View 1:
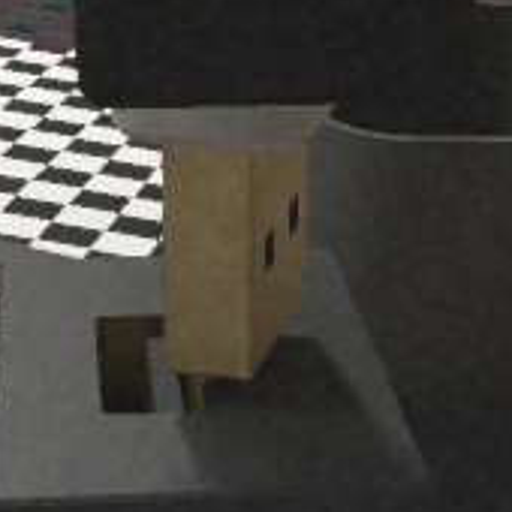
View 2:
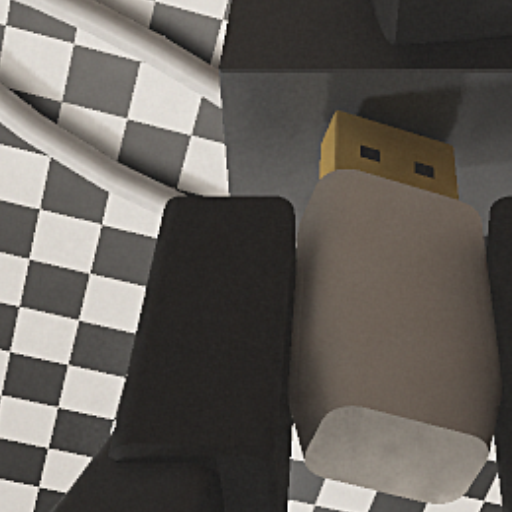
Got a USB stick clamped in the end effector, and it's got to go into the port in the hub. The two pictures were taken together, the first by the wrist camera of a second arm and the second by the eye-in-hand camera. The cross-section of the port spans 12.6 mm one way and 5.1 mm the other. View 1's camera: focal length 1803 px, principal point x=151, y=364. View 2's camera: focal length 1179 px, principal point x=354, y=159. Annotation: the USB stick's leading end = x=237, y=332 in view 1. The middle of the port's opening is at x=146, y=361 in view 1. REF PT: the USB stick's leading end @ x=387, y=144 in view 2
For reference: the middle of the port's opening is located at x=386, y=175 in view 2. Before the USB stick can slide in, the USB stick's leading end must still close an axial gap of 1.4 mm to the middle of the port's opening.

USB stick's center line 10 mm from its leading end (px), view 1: x=238, y=146
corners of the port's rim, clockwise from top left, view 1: x=94, y=316, x=186, y=313, x=206, y=411, x=101, y=415
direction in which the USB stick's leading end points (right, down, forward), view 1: [0.01, 0.91, 0.41]
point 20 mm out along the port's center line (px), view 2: x=390, y=315
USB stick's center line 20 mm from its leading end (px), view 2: x=391, y=285
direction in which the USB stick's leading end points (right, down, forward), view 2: [0.01, -0.59, 0.81]
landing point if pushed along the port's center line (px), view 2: x=387, y=136
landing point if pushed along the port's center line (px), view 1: x=237, y=357
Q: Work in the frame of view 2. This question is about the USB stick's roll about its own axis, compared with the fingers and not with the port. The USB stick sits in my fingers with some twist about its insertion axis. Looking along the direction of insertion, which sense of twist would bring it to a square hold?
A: Counterclockwise
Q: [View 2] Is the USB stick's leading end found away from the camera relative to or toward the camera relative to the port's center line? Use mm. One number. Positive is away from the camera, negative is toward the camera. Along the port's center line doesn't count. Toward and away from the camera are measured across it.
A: -5
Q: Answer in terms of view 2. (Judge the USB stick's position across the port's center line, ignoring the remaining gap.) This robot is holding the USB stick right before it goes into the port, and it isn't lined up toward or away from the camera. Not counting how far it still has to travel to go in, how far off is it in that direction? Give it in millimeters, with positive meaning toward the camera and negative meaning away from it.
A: +5 mm
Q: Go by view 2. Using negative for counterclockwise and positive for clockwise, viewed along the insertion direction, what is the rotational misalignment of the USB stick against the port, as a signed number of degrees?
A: +20°
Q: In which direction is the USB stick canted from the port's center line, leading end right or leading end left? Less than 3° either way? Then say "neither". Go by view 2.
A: neither
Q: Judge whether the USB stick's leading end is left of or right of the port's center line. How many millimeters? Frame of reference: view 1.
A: 5 mm right
